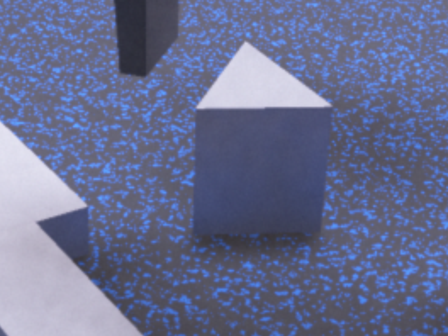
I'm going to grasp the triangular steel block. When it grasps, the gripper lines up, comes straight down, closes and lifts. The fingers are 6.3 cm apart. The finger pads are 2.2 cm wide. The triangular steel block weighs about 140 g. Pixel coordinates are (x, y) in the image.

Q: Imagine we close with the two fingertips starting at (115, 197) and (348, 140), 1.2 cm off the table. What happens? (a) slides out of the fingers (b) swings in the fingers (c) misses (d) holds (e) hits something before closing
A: d
